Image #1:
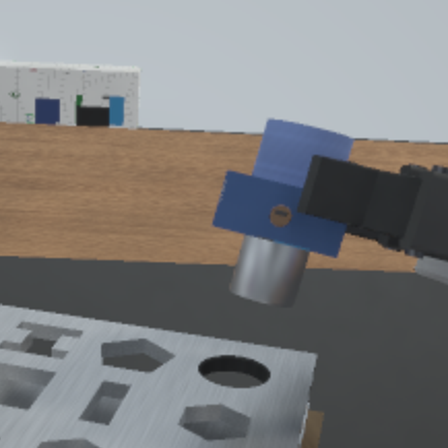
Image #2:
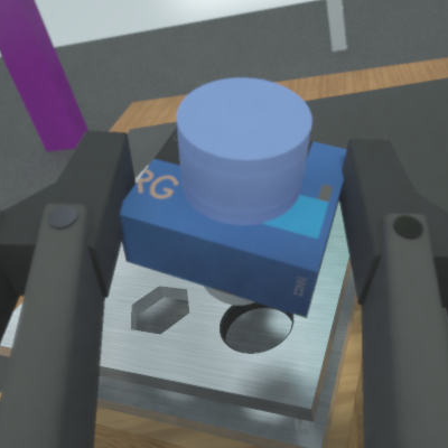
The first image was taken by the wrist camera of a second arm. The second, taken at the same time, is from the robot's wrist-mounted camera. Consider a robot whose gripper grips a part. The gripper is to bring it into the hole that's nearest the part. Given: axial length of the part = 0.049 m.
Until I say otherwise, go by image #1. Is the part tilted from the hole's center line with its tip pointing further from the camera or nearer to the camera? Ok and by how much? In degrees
16° nearer

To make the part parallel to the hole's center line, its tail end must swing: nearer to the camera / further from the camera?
Nearer

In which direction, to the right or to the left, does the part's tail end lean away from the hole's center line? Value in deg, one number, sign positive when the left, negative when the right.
-9

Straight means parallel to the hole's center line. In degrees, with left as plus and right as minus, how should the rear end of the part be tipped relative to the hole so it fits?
+9°

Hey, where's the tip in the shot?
(260, 299)

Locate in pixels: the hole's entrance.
(234, 371)

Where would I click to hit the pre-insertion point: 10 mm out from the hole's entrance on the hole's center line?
(237, 341)

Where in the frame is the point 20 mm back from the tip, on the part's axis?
(280, 231)

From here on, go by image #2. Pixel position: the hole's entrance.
(256, 322)

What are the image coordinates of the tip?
(238, 273)

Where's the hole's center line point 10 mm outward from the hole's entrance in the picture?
(249, 296)

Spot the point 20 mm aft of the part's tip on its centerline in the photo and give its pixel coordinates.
(240, 220)

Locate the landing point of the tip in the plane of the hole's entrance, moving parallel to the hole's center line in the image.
(256, 336)

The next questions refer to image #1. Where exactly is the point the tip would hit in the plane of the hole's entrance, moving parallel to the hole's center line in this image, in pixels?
(251, 371)

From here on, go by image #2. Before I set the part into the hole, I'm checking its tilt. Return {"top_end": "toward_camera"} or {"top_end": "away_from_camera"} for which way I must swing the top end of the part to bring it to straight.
{"top_end": "away_from_camera"}

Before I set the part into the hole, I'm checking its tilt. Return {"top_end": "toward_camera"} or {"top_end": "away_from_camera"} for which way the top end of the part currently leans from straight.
{"top_end": "toward_camera"}
